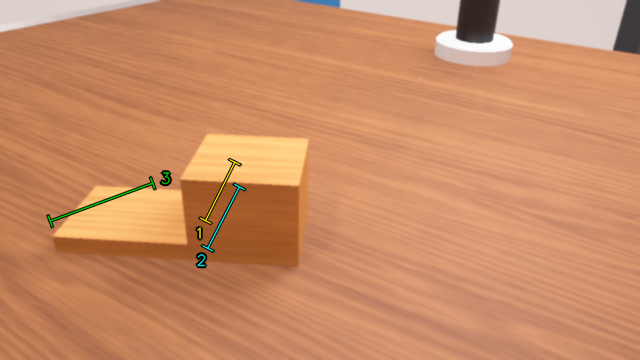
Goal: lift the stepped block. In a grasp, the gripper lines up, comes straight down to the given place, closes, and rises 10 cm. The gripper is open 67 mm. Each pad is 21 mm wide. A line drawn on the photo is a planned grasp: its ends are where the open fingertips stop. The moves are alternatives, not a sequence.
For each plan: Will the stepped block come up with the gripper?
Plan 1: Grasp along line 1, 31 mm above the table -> Yes.
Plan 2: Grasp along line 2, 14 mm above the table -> Yes.
